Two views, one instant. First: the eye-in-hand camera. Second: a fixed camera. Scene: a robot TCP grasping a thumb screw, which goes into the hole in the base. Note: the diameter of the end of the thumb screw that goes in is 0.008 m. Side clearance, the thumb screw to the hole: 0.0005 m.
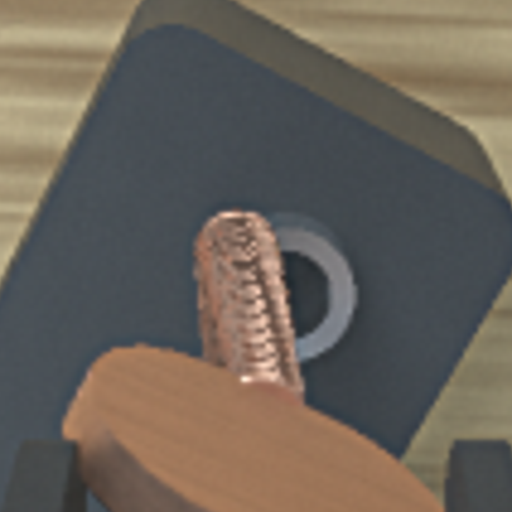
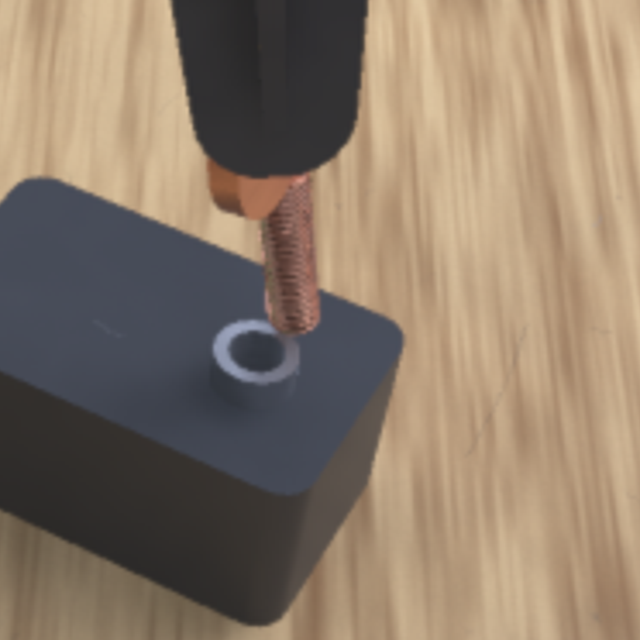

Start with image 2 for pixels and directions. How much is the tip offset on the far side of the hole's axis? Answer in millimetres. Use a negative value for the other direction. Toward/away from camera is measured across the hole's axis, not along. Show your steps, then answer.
Image 2: tip at (294, 317), hole at (256, 351)
Image 1: tip at (236, 248), hole at (285, 296)
Let g be the gap along the axis, d the offset away from image 2's camera, and s the offset to the right in image 2
s ≈ 4.6 mm
In image 2 it looks 6.1 mm out along the axis: 0.71 g + 0.71 d - 0.01 s = 6.1
In image 1 it looks -4.2 mm across the axis (right is positive): -0.97 d + 0.24 s = -4.2
Solving: g = 3.2 mm, d = 5.5 mm
Final answer: 5.5
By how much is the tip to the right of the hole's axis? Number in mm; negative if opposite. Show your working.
Tip at (294, 317), hole at (256, 351)
Gap along the axis ≈ 3.1 mm
Pushed straight in, it lands at (291, 331)
Its miss has a component of 30.2 px to the right
Scale that way ≈ 6.59 px/mm
Offset = 30.2 / 6.59 = 4.6 mm
Final answer: 4.6
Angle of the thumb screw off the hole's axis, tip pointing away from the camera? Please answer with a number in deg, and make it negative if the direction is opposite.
5
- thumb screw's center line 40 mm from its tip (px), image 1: (264, 474)
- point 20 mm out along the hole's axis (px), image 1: (289, 358)
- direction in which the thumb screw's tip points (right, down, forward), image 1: [-0.07, -0.55, 0.83]
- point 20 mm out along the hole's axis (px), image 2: (274, 254)
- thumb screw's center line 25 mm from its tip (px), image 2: (284, 199)
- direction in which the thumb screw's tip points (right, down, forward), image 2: [0.15, 0.59, 0.79]
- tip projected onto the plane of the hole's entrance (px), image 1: (236, 239)
